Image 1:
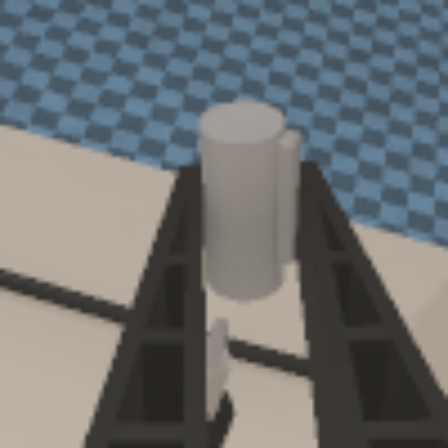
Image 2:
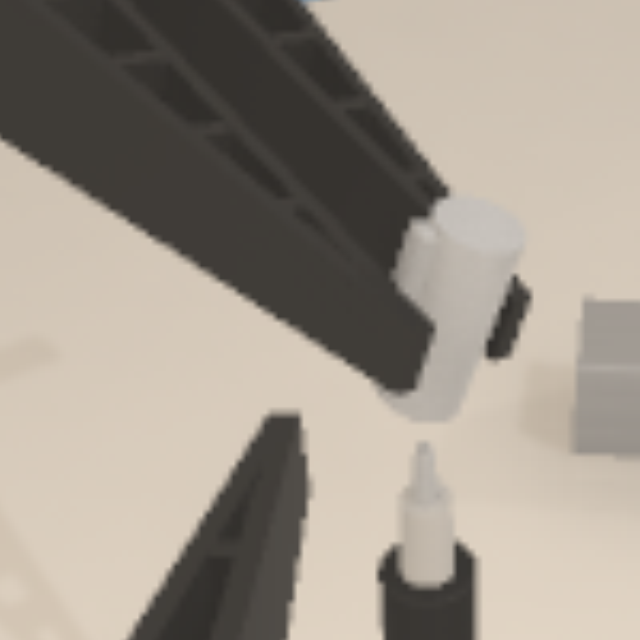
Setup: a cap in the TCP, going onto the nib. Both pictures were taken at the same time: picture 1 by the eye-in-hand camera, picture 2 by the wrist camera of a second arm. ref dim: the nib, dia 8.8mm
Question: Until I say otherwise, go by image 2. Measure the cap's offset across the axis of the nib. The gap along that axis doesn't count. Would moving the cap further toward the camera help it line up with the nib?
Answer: No

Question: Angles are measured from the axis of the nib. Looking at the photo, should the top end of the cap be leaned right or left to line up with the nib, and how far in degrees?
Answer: Left, 18°

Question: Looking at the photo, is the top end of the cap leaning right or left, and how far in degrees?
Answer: Right, 18°
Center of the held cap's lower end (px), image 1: (245, 278)
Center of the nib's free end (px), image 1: (221, 323)
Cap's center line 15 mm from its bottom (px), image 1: (243, 202)
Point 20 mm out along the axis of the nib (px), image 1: (248, 246)
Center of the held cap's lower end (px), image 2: (418, 394)
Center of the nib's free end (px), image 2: (423, 447)
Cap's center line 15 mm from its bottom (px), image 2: (448, 311)
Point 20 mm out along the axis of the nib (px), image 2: (420, 338)
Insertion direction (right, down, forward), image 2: [-0.01, 0.73, 0.68]
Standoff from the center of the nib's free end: 11.4 mm
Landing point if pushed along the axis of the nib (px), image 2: (420, 454)
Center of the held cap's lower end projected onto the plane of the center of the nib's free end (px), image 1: (230, 320)

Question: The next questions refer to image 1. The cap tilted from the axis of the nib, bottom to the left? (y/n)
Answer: No

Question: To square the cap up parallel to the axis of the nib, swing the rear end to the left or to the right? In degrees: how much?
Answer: 16 deg right
